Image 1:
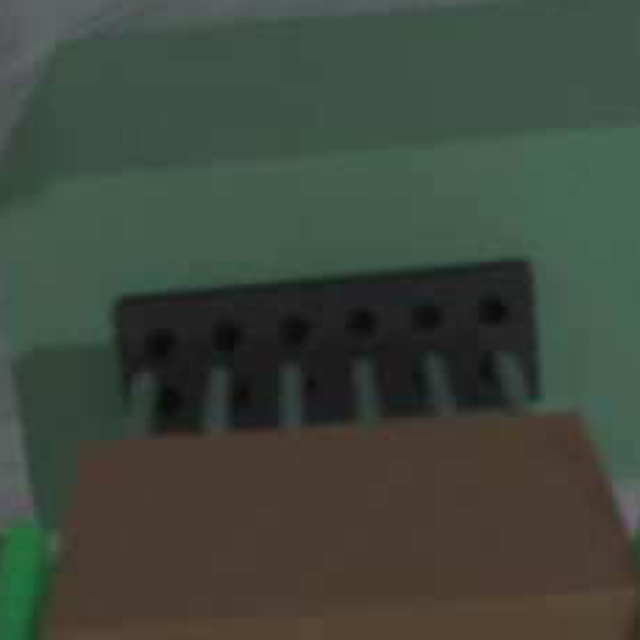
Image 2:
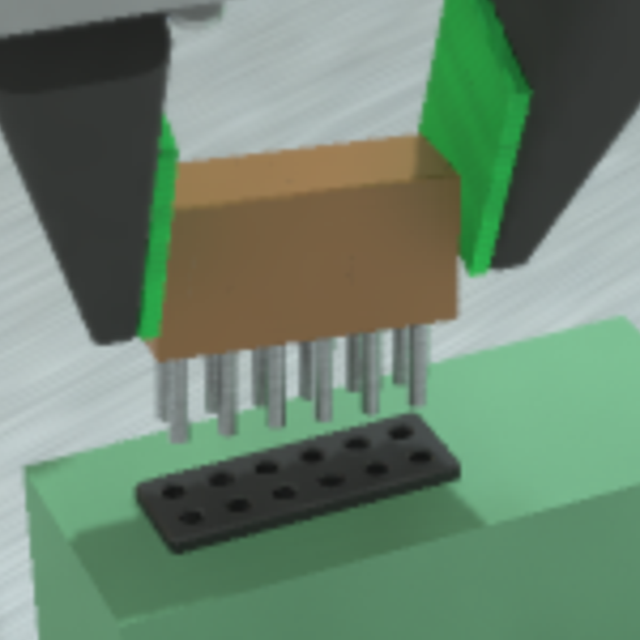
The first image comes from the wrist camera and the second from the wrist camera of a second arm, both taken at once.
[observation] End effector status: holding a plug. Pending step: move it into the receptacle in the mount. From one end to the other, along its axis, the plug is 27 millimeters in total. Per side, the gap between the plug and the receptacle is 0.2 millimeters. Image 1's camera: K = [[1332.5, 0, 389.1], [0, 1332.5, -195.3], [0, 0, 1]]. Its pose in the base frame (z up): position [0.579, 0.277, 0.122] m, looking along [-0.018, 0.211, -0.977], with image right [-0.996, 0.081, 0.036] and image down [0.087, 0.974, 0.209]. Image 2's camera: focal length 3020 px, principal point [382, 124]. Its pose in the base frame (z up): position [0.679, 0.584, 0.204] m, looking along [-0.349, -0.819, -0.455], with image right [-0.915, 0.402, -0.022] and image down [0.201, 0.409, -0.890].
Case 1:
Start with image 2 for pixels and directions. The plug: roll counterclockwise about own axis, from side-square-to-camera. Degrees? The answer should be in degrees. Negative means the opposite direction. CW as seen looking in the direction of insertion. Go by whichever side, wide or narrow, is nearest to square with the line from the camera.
+18
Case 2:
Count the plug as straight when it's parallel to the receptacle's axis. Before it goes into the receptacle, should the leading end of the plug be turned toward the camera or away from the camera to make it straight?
away
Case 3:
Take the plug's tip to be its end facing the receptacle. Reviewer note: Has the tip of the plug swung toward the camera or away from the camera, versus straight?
The tip has swung 5° toward the camera.
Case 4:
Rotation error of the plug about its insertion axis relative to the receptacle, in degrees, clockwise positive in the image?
+5
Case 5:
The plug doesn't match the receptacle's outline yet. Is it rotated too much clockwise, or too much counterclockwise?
It's rotated too much clockwise.
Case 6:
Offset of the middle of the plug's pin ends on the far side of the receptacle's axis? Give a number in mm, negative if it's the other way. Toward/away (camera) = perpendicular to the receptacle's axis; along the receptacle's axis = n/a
+1
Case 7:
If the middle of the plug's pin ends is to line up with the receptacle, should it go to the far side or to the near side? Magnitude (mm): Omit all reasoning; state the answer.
near side, 1 mm
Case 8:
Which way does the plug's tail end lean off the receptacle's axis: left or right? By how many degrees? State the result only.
right, 2 degrees
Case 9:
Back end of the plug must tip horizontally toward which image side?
Left
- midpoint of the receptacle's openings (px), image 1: [329, 359]
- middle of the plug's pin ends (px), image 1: [327, 408]
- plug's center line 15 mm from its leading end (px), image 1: [340, 554]
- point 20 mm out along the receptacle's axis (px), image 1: [327, 557]
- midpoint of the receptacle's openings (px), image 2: [298, 472]
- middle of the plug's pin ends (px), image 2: [292, 410]
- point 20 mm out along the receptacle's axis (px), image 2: [291, 305]
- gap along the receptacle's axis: 7 mm
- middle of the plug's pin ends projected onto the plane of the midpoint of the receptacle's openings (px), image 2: [294, 467]
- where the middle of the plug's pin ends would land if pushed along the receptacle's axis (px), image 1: [328, 348]
